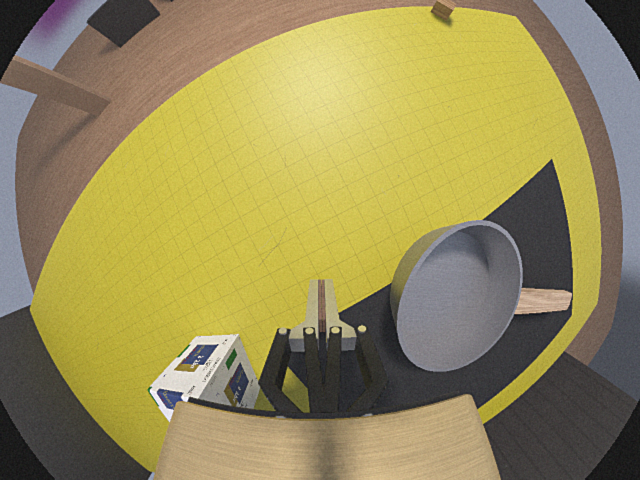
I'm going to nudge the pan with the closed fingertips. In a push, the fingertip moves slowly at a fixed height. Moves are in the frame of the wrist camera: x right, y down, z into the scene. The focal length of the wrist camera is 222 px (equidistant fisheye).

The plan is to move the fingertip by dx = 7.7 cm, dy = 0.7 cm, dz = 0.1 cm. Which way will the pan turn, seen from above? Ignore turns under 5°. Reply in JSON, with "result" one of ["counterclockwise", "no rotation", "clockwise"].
{"result": "no rotation"}

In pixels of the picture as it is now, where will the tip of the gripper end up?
(415, 291)

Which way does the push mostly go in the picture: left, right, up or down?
right

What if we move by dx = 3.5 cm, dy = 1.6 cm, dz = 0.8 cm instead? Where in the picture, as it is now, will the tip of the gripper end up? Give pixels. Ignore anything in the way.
(363, 302)
